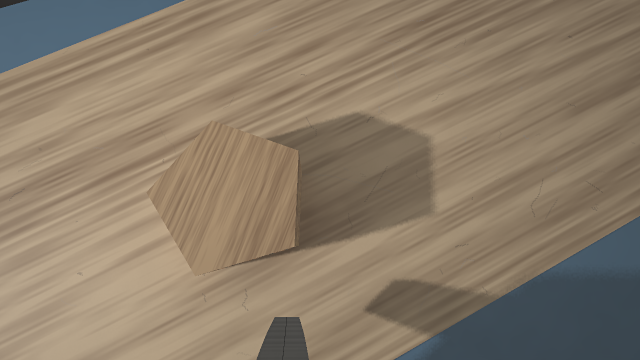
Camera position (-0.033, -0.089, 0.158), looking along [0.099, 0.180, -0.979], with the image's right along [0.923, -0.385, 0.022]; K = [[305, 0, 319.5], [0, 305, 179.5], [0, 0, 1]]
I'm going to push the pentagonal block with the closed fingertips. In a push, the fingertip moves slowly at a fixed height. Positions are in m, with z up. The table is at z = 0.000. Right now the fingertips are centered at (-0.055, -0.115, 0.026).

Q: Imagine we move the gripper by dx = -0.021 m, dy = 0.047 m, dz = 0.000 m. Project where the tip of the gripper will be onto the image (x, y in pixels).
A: (200, 237)

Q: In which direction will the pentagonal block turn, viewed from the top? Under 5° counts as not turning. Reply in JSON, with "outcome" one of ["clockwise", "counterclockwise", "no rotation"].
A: {"outcome": "clockwise"}

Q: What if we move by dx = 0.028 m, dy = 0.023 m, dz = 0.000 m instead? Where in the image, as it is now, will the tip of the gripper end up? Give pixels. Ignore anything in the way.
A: (328, 244)
